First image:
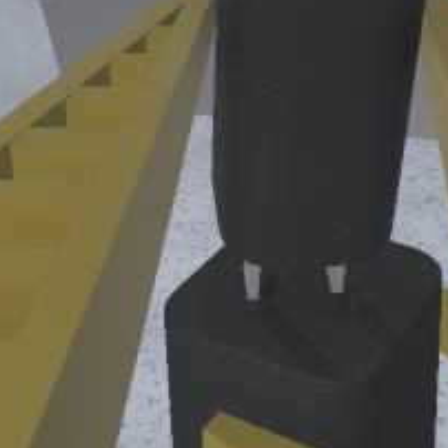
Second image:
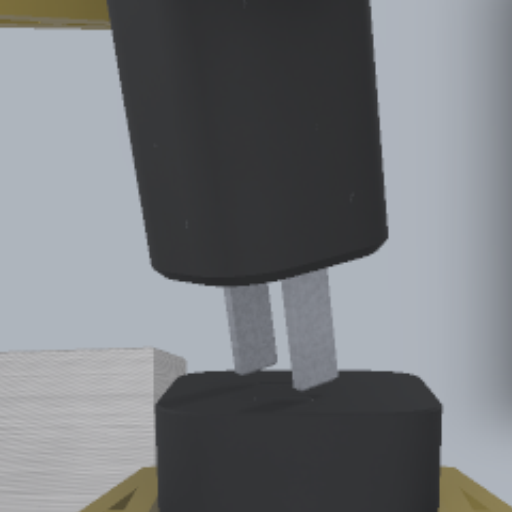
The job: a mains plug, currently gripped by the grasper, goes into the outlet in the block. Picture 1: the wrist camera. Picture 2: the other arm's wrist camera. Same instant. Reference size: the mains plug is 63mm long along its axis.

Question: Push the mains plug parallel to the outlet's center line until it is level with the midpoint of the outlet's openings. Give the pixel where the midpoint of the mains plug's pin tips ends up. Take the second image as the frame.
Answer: (285, 387)

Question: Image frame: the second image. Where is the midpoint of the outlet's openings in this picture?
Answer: (284, 390)

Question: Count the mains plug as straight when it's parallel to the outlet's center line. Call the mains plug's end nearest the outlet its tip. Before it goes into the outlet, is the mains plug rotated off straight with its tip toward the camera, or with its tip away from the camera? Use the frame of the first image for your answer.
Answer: It's rotated with its tip away from the camera.

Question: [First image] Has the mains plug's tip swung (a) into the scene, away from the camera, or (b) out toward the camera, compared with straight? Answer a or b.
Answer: a

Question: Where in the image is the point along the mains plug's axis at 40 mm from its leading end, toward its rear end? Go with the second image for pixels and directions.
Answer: (246, 55)

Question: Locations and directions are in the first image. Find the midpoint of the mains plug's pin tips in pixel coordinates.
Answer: (292, 282)

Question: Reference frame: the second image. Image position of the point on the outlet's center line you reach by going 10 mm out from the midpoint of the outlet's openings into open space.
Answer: (284, 313)

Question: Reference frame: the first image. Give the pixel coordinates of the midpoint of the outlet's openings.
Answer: (308, 295)

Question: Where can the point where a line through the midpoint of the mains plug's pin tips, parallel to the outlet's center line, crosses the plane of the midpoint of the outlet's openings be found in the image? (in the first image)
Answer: (292, 289)

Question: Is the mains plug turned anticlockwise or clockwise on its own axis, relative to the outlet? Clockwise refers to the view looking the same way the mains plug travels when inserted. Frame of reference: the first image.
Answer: anticlockwise

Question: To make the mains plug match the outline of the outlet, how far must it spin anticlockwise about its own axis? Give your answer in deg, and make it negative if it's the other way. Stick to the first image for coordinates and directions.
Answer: -39

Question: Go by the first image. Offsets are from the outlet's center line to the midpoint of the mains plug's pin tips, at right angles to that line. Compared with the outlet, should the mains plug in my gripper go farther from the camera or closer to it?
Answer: It should go closer to the camera.

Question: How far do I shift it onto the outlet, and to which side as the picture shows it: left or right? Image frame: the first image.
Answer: 2.5 mm to the right

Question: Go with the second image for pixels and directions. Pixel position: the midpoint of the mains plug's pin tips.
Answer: (285, 377)

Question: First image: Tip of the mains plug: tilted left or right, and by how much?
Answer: Left by 4°

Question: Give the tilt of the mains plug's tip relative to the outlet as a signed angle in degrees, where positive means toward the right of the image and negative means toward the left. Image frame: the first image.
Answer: -4°

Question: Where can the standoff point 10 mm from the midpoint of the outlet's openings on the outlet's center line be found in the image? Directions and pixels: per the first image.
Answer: (308, 238)

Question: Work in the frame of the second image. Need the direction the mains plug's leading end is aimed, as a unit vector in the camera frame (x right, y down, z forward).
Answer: [0.11, 0.92, 0.38]
